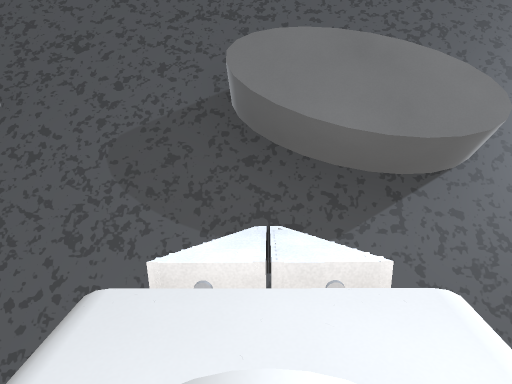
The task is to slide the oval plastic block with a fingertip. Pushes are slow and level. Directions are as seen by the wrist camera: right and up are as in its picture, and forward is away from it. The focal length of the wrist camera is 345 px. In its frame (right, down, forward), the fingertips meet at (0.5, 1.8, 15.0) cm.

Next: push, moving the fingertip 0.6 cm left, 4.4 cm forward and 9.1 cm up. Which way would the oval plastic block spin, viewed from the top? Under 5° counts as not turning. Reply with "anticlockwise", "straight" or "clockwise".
clockwise

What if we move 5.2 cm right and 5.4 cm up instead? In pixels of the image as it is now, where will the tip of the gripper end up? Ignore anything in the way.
(388, 109)

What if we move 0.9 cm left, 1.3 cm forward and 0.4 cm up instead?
(248, 221)
